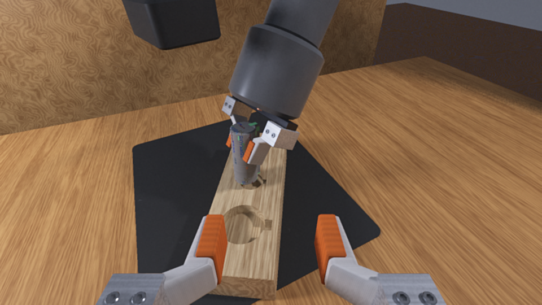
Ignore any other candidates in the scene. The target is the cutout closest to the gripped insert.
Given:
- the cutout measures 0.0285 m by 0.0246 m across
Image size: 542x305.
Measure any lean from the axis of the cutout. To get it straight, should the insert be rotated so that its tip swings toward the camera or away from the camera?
Away from the camera
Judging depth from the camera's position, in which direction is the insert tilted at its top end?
Away from the camera's position
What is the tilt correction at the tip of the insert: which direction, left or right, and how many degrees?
Right, 4°
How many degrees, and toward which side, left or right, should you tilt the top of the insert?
4 degrees, left
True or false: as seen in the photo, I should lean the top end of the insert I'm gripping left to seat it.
True
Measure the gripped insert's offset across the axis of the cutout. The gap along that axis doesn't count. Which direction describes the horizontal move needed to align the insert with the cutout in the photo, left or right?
Right
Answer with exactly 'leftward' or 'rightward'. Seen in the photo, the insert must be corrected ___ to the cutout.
rightward
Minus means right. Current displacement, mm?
4.9 mm
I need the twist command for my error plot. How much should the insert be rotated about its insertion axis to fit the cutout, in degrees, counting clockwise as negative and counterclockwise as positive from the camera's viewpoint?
-43°
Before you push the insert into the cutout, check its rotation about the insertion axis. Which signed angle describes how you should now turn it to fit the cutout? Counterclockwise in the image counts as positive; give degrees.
-43°
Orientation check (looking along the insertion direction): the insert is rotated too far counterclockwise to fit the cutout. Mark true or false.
True
